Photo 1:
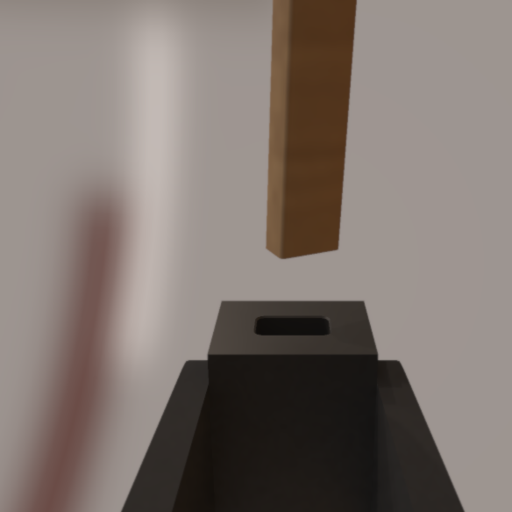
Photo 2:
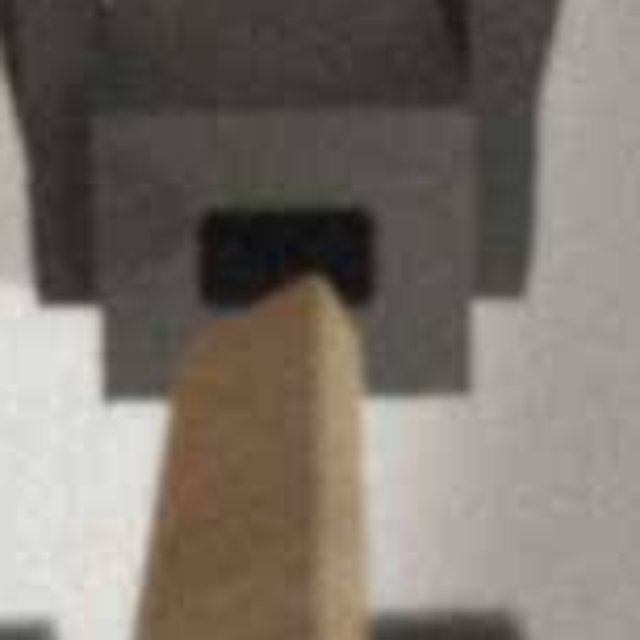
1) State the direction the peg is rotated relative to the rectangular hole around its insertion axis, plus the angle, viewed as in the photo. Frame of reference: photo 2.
counterclockwise, 30°
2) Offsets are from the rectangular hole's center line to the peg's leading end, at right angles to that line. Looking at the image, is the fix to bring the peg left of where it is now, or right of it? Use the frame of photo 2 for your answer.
The fix is to bring it right.
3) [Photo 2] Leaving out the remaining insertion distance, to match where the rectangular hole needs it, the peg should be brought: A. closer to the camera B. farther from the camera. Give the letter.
A
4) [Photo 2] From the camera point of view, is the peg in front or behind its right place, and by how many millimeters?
Behind, 1.7 mm
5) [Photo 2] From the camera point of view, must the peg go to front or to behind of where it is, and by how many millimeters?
To front, 1.7 mm
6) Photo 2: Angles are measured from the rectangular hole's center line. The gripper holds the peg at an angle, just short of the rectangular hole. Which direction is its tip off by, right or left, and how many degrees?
Right, 2 degrees
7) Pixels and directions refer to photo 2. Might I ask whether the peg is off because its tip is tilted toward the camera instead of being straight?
No
